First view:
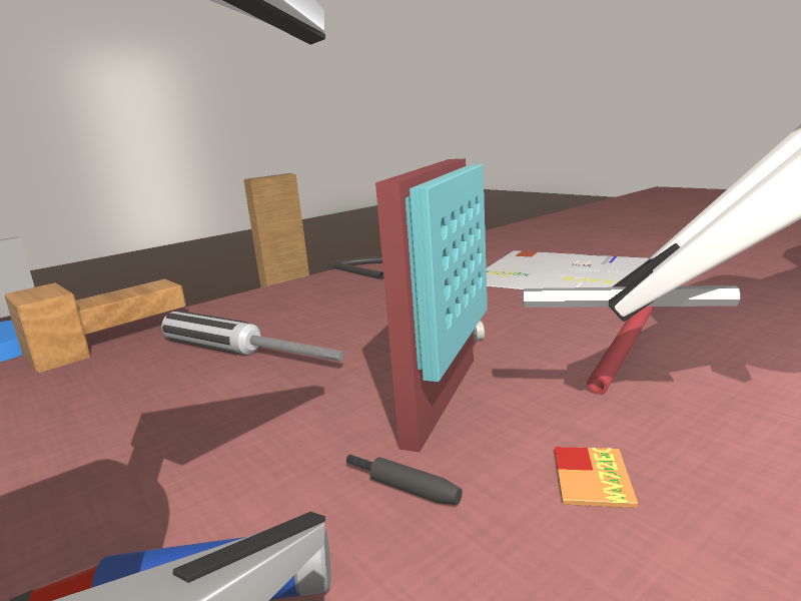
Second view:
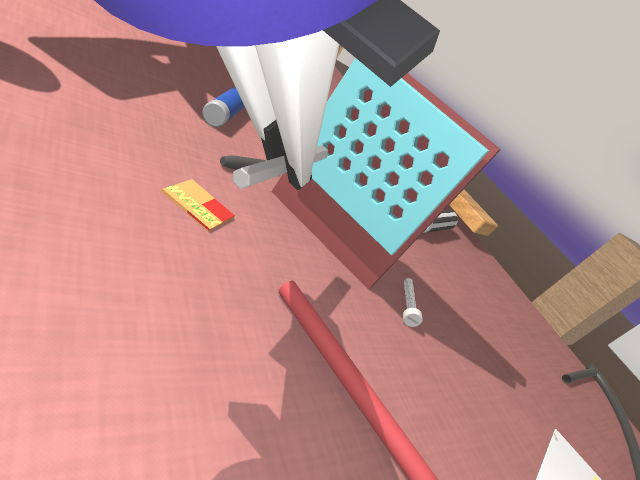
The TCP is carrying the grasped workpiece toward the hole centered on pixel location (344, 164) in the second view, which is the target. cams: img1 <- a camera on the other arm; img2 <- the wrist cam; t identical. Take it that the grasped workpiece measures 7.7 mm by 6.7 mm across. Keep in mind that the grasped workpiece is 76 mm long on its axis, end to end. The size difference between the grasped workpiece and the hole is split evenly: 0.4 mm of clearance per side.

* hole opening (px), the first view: [457, 306]
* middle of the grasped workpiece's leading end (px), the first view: [523, 298]
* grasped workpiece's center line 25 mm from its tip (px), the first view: [589, 297]
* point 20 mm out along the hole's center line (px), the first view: [505, 309]
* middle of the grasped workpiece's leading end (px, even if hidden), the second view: [321, 152]
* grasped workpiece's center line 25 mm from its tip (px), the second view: [301, 159]
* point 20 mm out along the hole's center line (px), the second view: [327, 166]
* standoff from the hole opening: 2.8 cm
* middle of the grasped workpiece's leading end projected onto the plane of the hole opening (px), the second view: [345, 151]
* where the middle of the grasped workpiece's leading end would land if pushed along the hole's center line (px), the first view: [454, 295]
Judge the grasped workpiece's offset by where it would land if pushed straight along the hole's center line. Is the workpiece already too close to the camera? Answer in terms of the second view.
Yes
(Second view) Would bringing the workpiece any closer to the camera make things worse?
Yes
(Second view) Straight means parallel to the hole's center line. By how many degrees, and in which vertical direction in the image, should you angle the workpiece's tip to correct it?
6° down
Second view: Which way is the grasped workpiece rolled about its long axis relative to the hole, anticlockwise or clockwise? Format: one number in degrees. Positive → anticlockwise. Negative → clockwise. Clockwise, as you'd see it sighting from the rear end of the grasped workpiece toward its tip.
0
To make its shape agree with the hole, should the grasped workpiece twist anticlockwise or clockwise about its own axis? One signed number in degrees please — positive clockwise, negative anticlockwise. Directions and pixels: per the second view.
0
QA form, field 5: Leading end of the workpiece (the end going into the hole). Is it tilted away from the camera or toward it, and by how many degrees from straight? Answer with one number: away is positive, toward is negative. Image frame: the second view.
7°
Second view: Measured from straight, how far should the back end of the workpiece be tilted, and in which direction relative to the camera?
7°, away from the camera
